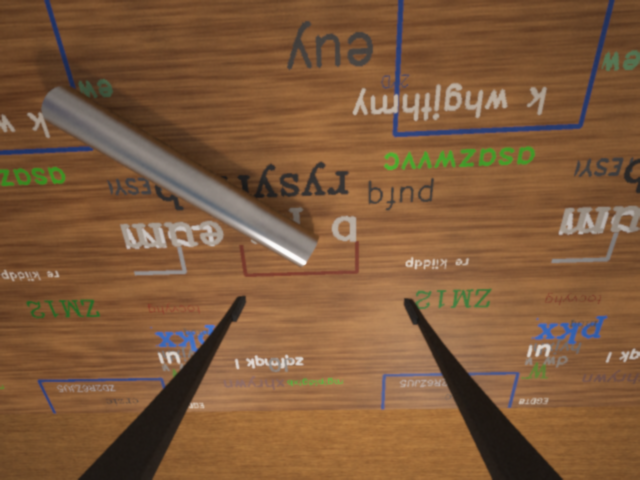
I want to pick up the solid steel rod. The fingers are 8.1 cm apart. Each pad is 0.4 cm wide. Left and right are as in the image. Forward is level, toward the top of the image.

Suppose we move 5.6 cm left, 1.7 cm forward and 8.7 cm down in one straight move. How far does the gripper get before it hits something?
All the way

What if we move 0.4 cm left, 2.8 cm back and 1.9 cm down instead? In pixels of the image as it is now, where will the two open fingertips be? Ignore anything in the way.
(251, 322) and (384, 324)

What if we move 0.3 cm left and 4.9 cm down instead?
(261, 260) and (380, 261)
